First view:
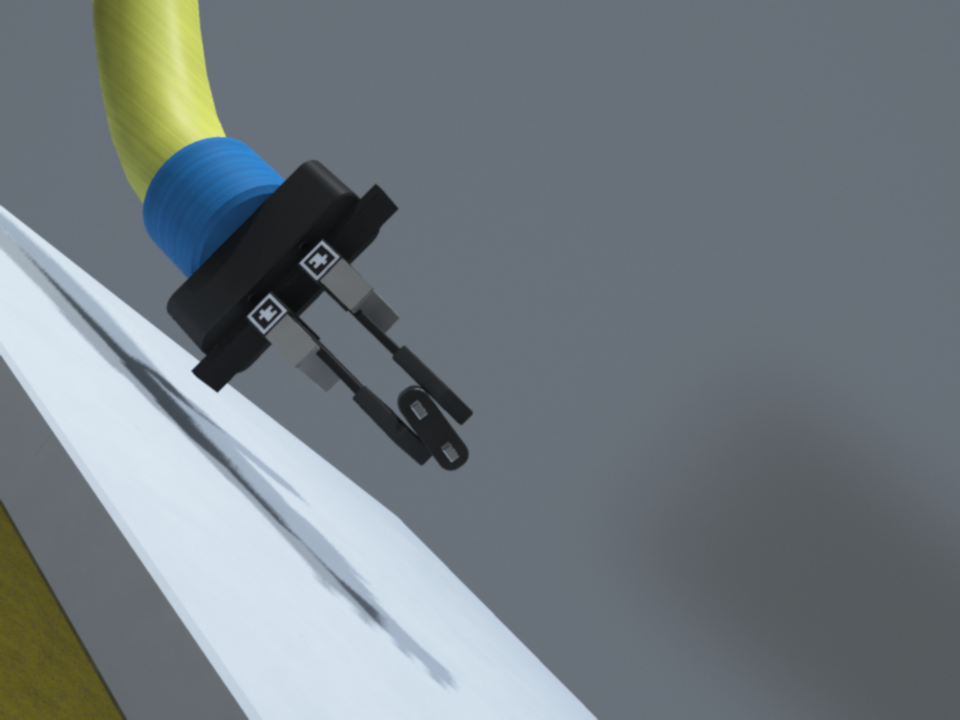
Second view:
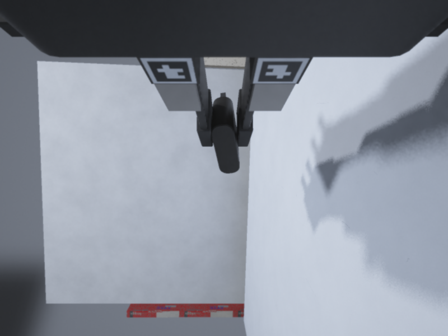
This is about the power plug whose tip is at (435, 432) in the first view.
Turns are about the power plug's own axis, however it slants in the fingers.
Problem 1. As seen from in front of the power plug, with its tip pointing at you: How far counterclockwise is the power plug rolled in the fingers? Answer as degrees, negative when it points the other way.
-9
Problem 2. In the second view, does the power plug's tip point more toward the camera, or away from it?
away
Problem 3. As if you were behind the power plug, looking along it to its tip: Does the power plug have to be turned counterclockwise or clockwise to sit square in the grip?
clockwise
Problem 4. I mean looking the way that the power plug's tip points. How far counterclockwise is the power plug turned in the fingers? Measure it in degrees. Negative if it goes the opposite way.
+9
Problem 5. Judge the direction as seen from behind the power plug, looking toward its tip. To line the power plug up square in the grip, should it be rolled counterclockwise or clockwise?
clockwise
